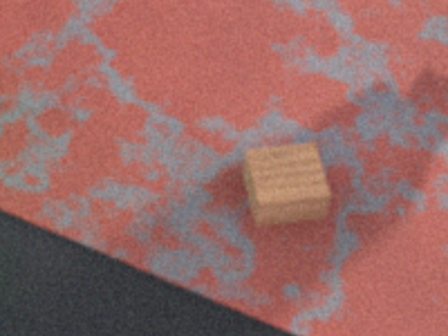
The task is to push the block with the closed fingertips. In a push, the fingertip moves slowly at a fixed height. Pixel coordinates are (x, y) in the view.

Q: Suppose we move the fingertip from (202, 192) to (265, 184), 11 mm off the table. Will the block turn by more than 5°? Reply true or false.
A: false
